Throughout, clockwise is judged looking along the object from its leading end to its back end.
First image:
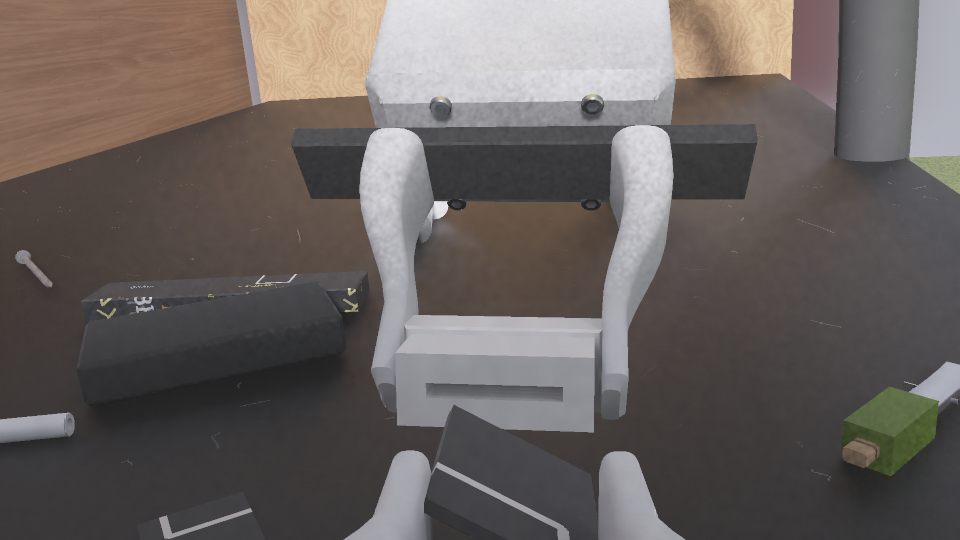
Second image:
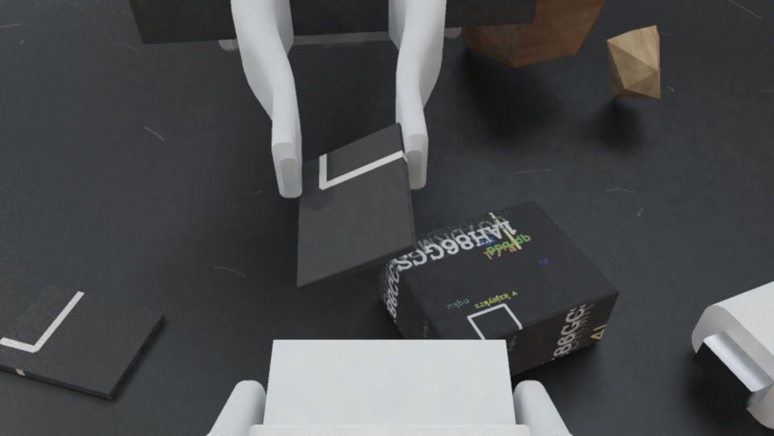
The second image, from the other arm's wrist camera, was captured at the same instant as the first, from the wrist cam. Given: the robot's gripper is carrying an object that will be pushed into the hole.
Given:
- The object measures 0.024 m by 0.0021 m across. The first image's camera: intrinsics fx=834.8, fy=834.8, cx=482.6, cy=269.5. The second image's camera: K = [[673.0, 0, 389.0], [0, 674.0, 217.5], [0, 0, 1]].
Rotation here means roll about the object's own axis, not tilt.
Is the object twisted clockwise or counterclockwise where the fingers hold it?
Counterclockwise
